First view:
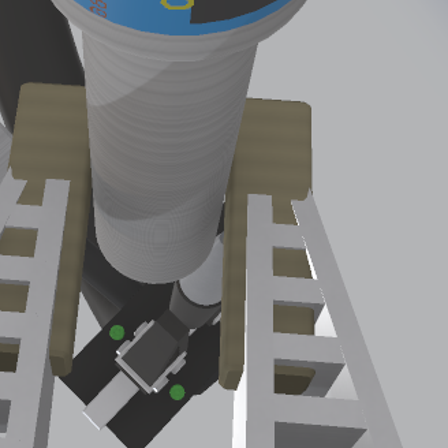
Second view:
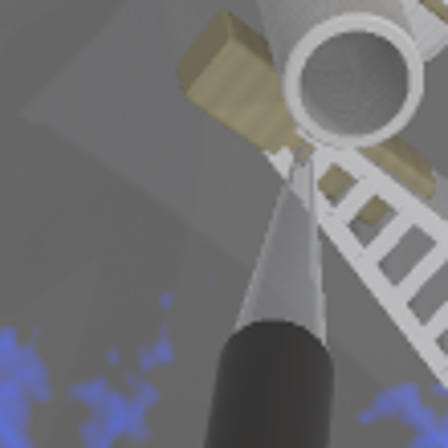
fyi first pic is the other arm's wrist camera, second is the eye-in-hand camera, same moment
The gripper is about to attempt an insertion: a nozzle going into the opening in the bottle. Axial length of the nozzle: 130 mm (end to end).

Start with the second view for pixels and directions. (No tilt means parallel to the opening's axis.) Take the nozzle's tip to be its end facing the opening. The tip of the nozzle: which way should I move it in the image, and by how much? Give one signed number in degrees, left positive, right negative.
8.2°
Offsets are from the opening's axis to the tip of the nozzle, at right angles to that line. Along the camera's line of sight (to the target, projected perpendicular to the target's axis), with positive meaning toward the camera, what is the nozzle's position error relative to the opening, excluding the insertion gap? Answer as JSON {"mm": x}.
{"mm": -5.5}
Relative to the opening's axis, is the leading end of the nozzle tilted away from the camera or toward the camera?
away
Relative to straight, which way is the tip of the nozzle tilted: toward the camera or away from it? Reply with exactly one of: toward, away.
away
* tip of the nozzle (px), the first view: (226, 238)
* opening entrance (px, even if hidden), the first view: (155, 227)
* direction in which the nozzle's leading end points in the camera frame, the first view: [-0.02, -0.23, -0.97]
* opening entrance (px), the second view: (354, 84)
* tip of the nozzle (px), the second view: (303, 154)
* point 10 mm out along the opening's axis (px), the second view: (369, 132)
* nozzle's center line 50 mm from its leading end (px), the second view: (278, 357)
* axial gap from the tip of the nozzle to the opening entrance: 1.1 mm
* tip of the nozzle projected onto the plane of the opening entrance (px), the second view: (302, 149)
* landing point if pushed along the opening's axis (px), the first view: (227, 234)
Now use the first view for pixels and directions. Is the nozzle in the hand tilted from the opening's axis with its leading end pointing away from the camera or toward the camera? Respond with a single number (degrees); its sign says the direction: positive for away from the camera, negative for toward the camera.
-13.9
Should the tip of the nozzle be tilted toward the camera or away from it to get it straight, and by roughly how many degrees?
Away from the camera, 13.9°
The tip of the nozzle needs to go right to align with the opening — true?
no
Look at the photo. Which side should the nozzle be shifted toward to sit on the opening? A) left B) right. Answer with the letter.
A
